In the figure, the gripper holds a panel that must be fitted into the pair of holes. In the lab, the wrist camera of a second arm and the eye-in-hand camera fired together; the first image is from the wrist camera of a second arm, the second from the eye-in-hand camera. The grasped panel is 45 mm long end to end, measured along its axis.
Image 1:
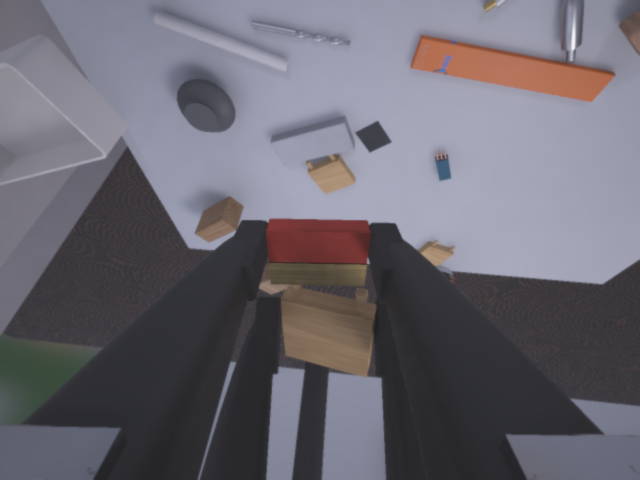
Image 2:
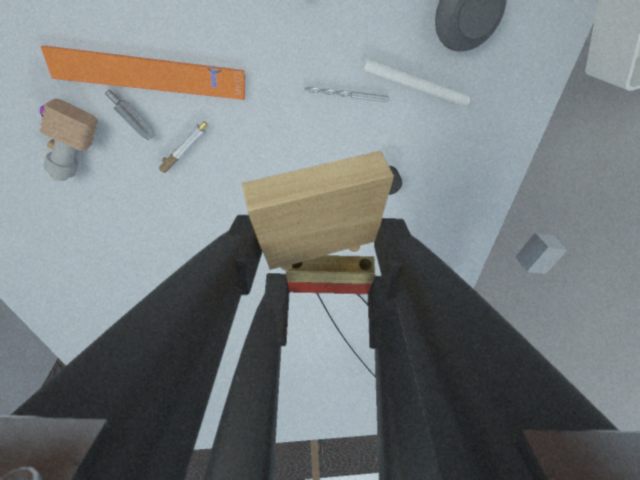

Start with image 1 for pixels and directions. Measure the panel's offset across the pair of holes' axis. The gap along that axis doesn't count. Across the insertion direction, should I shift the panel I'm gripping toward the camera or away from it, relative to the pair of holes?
I should shift it toward the camera.

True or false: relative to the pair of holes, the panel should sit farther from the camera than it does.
False

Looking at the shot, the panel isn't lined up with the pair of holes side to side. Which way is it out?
Right

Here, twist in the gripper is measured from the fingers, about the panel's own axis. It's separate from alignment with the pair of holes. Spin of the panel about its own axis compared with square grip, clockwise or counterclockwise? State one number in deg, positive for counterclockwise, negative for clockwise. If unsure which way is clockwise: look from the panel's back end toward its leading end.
17

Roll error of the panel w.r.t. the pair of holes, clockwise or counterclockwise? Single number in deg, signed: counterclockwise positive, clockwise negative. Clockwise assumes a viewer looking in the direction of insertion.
17

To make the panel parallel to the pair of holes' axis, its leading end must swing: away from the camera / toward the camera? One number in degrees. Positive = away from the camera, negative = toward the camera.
0

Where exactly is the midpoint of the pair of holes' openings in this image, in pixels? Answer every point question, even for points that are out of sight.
(317, 279)

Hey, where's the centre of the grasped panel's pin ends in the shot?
(328, 283)

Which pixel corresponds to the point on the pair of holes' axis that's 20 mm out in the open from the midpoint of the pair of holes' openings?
(316, 316)

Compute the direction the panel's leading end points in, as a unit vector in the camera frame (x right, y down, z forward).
[-0.01, -0.83, -0.56]

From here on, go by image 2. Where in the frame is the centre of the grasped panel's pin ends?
(320, 256)

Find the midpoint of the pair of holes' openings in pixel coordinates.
(330, 263)

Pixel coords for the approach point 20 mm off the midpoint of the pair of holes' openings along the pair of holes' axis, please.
(333, 238)

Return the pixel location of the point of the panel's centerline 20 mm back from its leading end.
(319, 229)

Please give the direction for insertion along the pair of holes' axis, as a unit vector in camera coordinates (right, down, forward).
[-0.01, 0.48, 0.88]

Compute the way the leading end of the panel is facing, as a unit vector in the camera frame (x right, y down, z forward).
[0.02, 0.48, 0.88]

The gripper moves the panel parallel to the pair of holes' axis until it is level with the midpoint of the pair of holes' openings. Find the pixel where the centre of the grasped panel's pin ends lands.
(320, 260)

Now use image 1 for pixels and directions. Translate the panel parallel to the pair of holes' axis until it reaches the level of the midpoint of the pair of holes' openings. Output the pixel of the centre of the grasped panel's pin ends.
(328, 277)
